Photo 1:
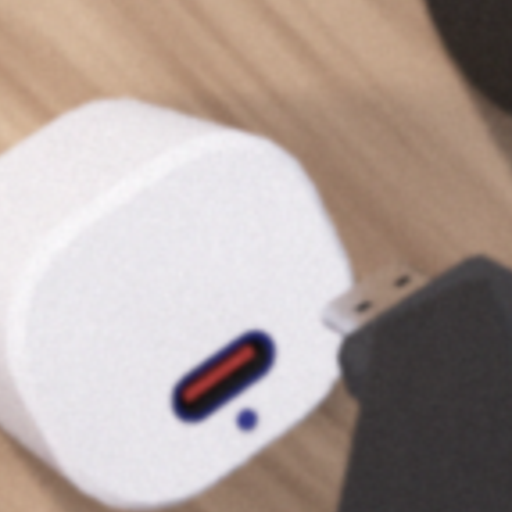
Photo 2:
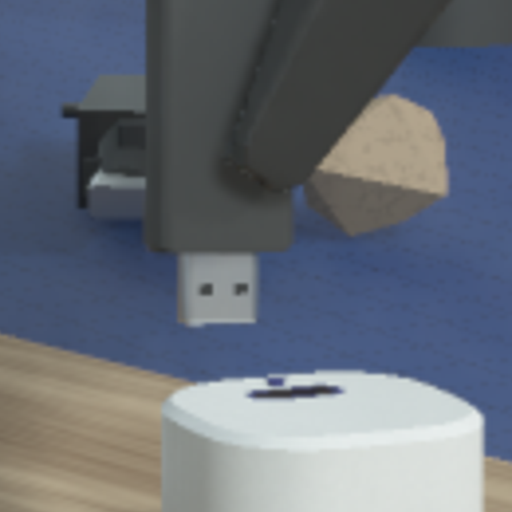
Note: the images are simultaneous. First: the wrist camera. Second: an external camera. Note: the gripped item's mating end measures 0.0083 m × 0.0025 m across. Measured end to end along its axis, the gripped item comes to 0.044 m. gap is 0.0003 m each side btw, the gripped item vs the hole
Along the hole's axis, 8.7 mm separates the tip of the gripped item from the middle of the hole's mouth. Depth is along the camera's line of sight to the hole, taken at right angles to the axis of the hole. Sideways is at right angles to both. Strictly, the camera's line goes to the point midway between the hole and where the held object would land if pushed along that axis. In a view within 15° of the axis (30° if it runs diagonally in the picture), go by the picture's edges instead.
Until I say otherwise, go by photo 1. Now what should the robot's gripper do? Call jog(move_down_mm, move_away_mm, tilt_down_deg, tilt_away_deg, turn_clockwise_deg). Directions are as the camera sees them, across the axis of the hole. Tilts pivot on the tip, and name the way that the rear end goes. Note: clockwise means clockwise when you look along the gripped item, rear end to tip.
jog(10.6, -2.4, -5, -3, -2)
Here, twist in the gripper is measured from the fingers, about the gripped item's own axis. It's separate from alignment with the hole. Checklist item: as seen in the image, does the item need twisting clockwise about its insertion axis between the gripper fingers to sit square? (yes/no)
No
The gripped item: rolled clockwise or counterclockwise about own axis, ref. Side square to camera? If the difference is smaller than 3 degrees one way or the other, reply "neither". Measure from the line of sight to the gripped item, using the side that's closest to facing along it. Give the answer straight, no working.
Clockwise
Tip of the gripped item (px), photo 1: [363, 293]
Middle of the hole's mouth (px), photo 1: [223, 376]
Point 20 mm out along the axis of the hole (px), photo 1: [360, 452]
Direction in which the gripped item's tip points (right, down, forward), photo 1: [-0.41, -0.32, 0.85]
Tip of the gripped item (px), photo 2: [218, 322]
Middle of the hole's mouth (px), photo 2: [295, 392]
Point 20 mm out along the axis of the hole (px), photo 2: [296, 193]
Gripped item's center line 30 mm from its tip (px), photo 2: [219, 14]
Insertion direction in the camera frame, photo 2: [0.01, 0.99, 0.11]
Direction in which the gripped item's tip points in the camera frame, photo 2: [0.00, 1.00, 0.01]
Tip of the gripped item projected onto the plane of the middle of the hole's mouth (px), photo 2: [217, 409]
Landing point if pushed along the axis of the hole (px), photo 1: [304, 268]
